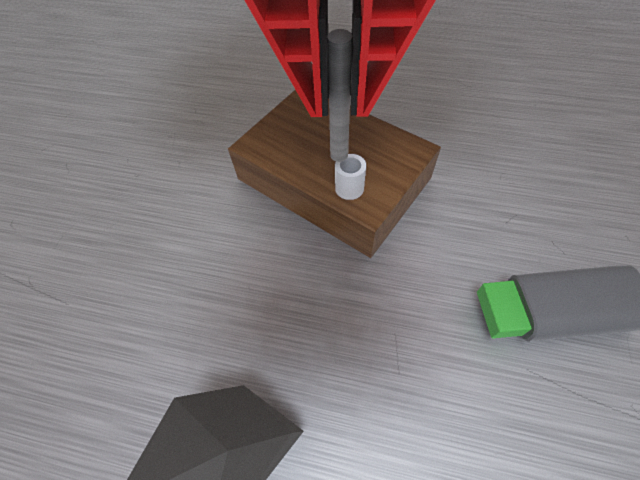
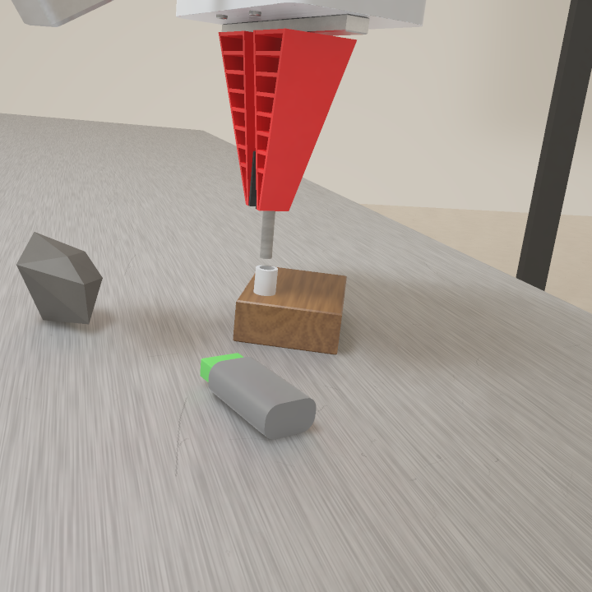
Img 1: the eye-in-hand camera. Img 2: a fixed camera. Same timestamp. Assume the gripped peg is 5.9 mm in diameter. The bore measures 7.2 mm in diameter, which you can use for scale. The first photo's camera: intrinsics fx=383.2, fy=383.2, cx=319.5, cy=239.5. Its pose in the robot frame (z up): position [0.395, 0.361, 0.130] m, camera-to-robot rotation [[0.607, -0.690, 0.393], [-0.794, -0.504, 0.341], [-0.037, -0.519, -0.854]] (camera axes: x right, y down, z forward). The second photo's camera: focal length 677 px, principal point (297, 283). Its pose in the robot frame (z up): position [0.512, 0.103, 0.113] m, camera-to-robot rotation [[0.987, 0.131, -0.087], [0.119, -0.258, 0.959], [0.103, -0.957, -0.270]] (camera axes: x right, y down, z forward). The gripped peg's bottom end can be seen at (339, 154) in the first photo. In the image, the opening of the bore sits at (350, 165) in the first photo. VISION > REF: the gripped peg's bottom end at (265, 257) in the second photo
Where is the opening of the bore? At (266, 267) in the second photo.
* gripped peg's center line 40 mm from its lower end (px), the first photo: (339, 39)
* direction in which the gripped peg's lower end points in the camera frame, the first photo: [0.04, 0.50, 0.86]
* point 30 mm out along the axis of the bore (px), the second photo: (272, 205)
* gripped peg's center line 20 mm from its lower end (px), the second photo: (268, 216)
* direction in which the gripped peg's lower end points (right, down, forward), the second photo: [-0.08, 0.96, 0.28]
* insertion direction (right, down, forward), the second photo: [-0.10, 0.96, 0.27]
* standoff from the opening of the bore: 4.0 mm
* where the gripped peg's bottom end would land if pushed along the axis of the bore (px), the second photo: (264, 265)
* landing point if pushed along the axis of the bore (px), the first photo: (339, 163)

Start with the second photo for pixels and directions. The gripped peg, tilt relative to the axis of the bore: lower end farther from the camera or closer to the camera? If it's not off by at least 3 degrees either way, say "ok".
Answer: ok

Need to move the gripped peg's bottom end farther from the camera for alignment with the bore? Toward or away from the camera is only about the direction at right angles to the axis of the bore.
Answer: no

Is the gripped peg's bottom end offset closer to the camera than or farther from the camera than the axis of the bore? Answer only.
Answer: farther

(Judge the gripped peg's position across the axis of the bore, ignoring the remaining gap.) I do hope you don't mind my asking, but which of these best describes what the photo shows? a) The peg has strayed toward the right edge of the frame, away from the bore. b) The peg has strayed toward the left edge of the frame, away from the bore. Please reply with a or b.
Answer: b

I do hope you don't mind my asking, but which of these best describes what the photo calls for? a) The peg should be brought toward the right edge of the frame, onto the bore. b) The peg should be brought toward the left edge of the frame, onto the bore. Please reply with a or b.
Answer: a

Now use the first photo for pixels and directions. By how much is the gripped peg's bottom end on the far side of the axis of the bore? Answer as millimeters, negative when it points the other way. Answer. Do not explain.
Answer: +0.8

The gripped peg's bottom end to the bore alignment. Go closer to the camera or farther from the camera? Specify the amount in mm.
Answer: closer, 0.8 mm

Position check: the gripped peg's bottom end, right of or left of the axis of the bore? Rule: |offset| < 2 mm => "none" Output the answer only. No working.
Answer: left

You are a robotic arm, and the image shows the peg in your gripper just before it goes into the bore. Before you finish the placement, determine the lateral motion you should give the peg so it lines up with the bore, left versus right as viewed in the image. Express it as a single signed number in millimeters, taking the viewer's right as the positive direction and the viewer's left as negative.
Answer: +3.9 mm
